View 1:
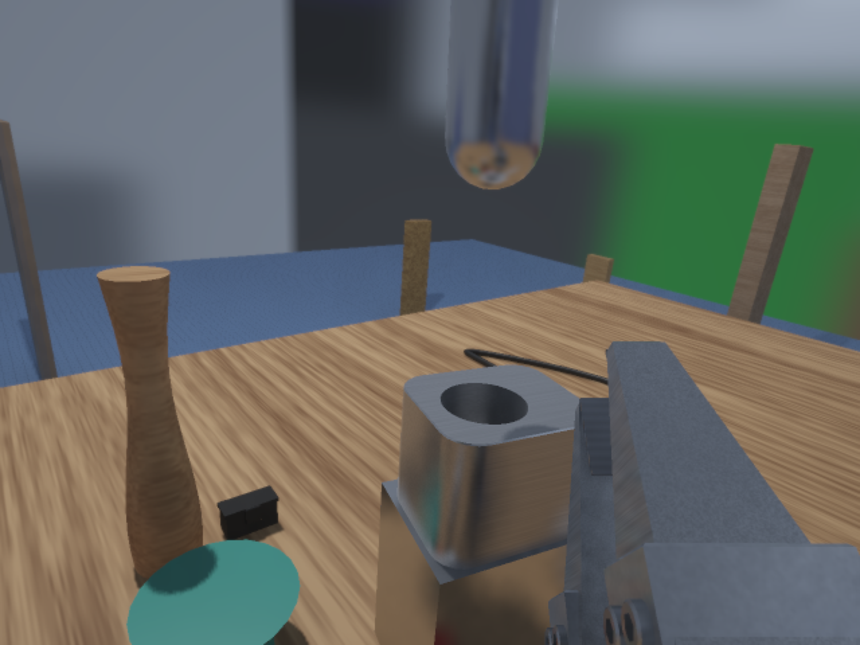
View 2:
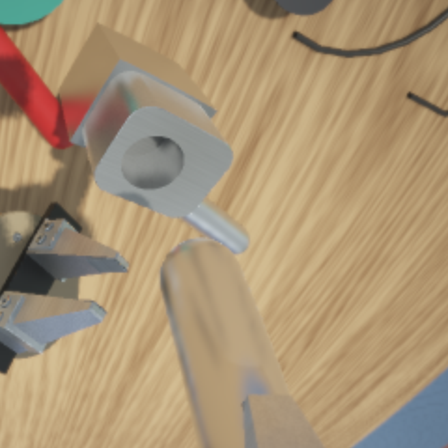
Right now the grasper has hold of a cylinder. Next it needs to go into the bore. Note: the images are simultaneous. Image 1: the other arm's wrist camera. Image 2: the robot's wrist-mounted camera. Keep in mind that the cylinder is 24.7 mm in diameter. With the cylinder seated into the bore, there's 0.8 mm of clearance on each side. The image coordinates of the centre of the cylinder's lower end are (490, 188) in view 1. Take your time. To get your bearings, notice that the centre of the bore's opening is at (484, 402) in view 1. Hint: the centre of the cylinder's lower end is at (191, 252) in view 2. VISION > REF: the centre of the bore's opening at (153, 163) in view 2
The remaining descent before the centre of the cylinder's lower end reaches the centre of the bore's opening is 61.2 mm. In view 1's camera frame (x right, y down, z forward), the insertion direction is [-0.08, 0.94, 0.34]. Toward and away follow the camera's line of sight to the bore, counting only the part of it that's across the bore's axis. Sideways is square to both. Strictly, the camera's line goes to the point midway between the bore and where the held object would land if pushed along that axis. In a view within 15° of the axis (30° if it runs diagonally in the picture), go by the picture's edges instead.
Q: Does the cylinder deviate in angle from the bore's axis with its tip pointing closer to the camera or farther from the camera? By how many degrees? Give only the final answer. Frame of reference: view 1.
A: 2° farther

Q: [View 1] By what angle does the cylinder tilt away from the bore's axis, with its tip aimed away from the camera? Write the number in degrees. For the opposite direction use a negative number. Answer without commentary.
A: 2

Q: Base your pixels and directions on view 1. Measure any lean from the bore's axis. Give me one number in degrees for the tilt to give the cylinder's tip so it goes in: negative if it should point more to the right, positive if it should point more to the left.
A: +2°
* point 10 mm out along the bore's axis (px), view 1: (487, 371)
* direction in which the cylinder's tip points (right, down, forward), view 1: [-0.04, 0.93, 0.36]
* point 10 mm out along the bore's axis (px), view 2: (158, 176)
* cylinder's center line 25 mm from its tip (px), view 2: (211, 312)
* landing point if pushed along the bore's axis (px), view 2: (149, 153)
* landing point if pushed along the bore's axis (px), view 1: (467, 398)
